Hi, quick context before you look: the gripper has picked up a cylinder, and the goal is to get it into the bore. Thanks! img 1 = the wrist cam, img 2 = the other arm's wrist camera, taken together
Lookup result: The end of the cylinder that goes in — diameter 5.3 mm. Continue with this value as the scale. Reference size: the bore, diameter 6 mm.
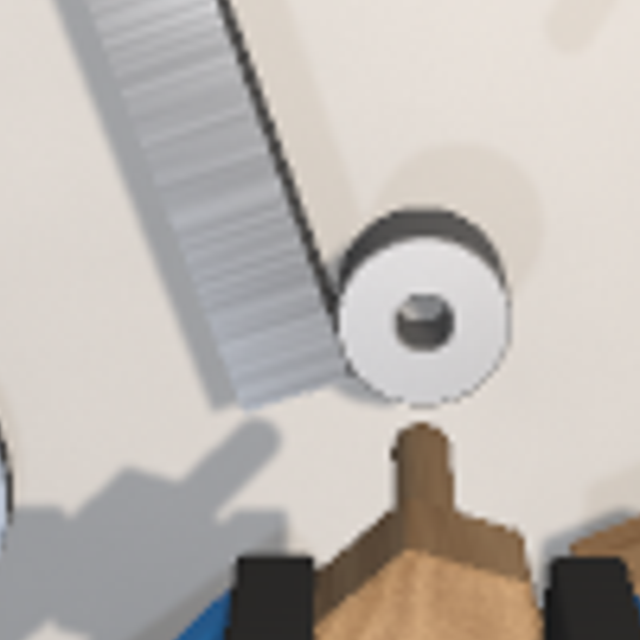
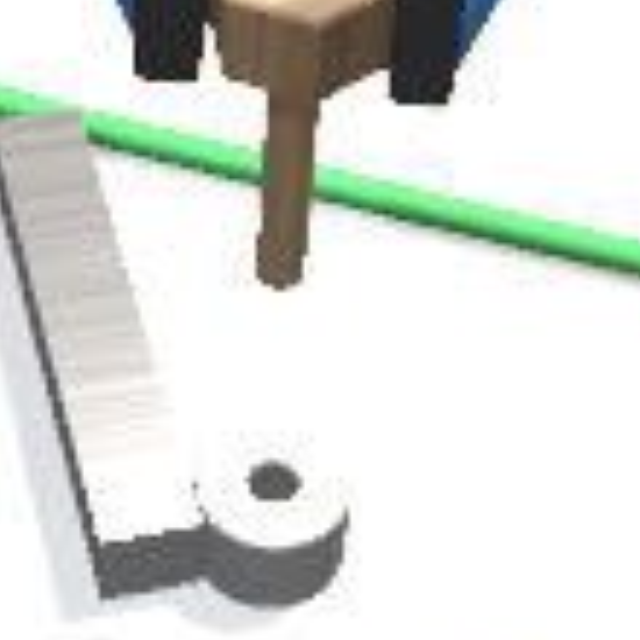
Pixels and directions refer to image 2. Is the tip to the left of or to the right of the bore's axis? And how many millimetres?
1.1 mm left
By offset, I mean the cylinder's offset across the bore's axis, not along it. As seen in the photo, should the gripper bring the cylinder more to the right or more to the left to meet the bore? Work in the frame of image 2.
It should bring it more to the right.
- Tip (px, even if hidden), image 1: [421, 448]
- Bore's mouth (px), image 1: [424, 323]
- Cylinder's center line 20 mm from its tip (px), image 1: [426, 534]
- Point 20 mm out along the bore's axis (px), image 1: [428, 383]
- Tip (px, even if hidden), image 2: [280, 275]
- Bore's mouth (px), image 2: [273, 481]
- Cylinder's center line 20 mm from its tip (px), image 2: [290, 142]
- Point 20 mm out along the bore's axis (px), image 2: [282, 376]
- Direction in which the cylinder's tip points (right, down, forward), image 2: [-0.02, 0.52, 0.85]
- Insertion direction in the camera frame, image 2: [-0.02, 0.52, 0.85]
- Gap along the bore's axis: 37.2 mm
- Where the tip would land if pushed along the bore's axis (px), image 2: [264, 482]
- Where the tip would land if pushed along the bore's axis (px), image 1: [413, 326]
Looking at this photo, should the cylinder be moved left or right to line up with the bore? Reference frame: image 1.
It should be moved right.
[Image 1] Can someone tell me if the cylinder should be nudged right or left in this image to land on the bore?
It should be nudged right.
